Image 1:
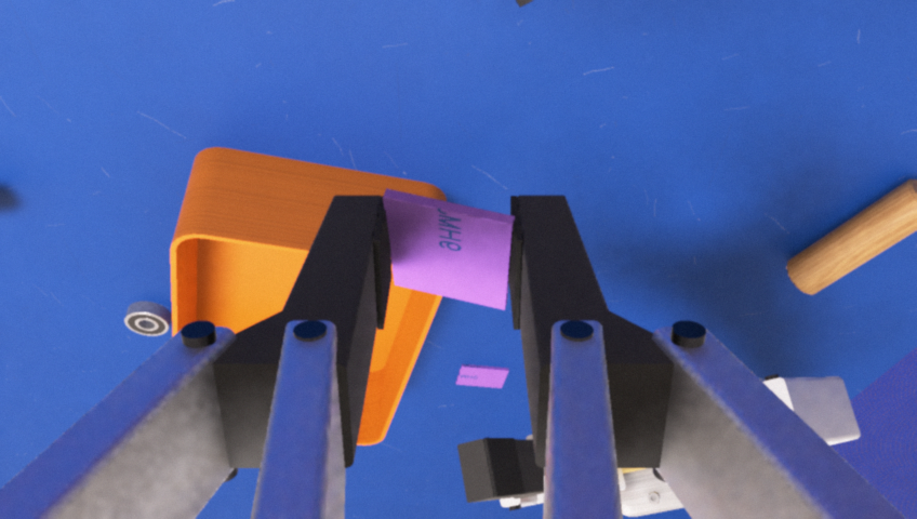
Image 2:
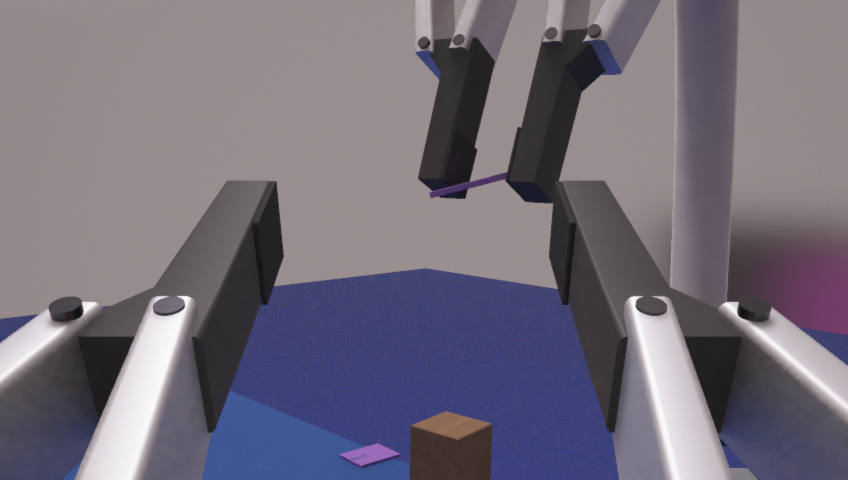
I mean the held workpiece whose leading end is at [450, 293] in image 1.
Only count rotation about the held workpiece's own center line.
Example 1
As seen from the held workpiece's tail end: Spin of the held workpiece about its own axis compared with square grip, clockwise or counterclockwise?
Clockwise
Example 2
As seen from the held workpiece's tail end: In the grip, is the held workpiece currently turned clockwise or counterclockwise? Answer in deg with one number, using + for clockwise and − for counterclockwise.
+14.7
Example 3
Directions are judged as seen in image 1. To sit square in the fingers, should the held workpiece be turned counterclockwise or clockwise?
Counterclockwise
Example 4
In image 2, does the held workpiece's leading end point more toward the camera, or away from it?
Toward
